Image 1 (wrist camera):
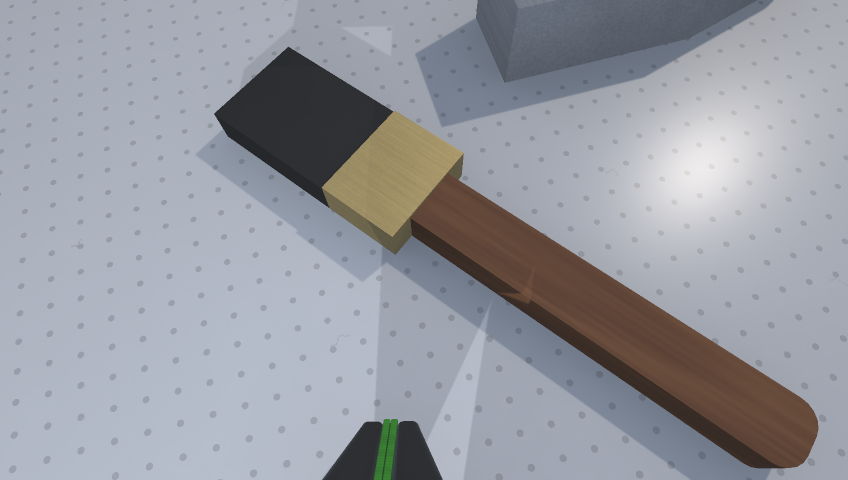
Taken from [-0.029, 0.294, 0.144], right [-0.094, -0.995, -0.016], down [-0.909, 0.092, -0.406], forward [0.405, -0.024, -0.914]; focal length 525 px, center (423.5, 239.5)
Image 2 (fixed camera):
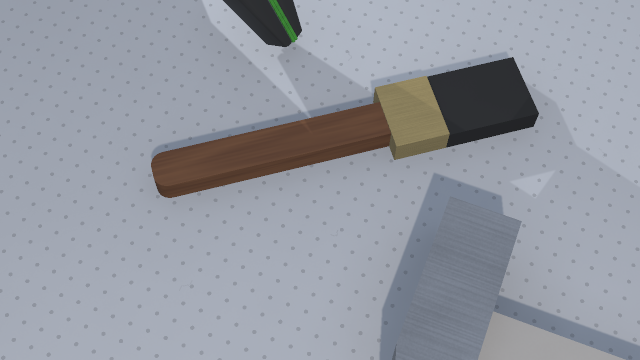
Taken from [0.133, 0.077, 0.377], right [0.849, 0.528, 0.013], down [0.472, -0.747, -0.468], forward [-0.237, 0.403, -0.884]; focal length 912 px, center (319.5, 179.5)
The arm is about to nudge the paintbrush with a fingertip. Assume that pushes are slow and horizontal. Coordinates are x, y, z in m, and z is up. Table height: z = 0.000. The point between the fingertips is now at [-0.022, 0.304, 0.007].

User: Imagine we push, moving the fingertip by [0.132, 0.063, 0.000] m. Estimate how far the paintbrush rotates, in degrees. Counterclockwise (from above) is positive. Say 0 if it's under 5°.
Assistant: 0
